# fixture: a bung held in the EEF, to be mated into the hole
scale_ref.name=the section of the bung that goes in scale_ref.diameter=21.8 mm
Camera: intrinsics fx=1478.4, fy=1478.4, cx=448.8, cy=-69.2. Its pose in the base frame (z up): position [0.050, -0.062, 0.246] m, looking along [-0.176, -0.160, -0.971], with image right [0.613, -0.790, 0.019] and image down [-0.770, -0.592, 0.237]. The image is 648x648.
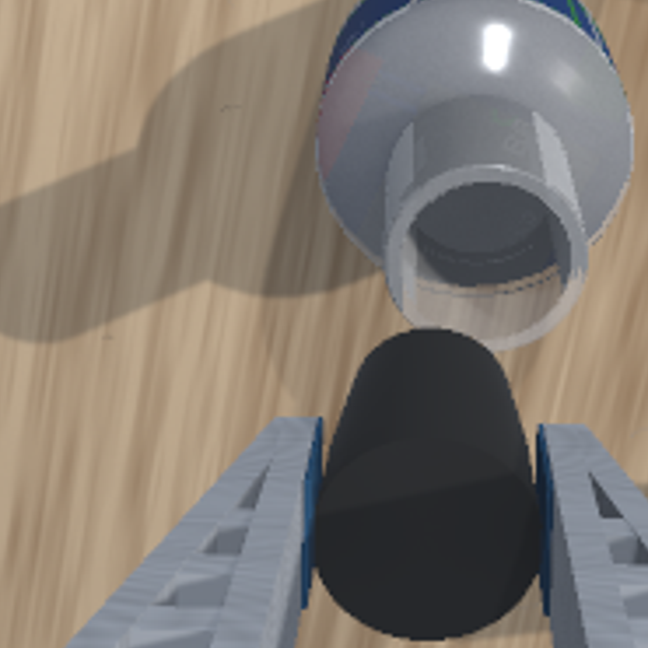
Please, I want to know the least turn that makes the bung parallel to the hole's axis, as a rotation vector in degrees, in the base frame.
[1, 1, 0]
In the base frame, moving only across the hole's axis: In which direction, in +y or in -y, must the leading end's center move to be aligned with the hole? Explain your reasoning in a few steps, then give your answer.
Move right ≈ 7.7 mm, along [0.65, -0.76, 0.00]
Move away from the camera ≈ -4.5 mm, along [-0.76, -0.65, 0.00]
y: 7.7 × -0.76 + -4.5 × -0.65 = -2.9 mm
Answer: -y
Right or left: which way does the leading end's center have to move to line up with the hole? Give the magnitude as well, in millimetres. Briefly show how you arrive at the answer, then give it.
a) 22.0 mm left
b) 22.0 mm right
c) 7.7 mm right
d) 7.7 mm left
Leading end at (430, 400), hole at (486, 261)
Gap along the axis ≈ 25.2 mm
Pushed straight in, it lands at (429, 296)
Its miss has a component of 58.3 px left
Scale that way ≈ 7.58 px/mm
Offset = 58.3 / 7.58 = 7.7 mm
Answer: c
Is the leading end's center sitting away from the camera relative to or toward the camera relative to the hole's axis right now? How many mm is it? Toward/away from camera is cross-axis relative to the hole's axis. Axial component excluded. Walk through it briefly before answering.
Leading end at (430, 400), hole at (486, 261)
Gap along the axis ≈ 25.2 mm
Pushed straight in, it lands at (429, 296)
Its miss has a component of 31.5 px away from the camera
Scale that way ≈ 6.94 px/mm
Offset = 31.5 / 6.94 = 4.5 mm
Answer: Away, 4.5 mm
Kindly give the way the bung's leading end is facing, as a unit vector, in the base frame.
[0.01, -0.02, -1.00]
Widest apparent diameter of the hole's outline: 171 px
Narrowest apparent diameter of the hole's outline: 156 px
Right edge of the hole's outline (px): (571, 256)
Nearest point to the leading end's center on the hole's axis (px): (495, 361)
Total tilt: 1°
